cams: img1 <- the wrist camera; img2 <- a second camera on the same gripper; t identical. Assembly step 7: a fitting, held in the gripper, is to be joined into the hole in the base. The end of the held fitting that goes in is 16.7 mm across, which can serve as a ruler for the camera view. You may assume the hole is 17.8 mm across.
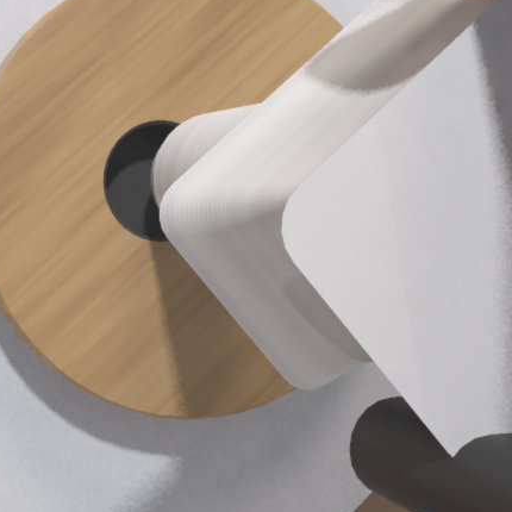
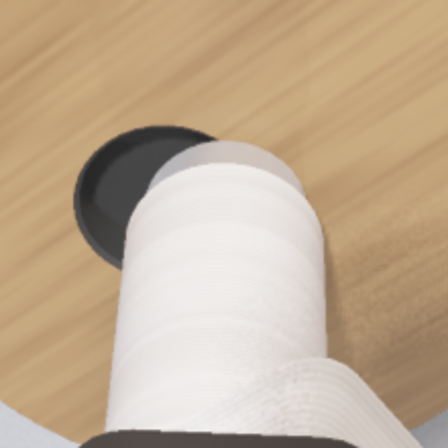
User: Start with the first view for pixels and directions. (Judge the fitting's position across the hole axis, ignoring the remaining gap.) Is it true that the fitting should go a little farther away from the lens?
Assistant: No
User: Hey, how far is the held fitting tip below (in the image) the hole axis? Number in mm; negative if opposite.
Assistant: -0.3
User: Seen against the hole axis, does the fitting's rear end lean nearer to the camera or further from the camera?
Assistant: Nearer
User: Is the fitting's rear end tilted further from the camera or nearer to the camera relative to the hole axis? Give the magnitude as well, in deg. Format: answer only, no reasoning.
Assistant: 2° nearer
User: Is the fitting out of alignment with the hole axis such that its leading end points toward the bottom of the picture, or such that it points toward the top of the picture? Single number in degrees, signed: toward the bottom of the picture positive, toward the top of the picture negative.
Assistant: 0
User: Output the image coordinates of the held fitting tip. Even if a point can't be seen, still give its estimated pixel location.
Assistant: x=199, y=178
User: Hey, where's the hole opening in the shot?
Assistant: x=161, y=180
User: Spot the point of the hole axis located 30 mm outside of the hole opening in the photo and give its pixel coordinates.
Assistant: x=242, y=181
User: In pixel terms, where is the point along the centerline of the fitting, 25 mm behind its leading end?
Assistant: x=265, y=178
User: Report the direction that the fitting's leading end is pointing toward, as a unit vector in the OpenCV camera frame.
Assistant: [-0.23, 0.00, 0.97]
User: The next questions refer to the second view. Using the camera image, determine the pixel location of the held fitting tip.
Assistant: x=226, y=208
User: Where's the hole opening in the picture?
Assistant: x=165, y=205
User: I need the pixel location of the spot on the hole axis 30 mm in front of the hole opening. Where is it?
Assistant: x=160, y=397
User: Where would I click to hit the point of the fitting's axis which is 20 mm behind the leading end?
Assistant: x=221, y=330
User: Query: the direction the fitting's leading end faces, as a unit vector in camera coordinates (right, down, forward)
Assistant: [0.03, -0.72, 0.69]
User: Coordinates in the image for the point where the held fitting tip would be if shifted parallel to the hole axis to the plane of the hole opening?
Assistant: x=226, y=206
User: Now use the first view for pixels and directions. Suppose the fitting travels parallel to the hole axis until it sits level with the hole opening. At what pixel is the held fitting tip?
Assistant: x=198, y=178
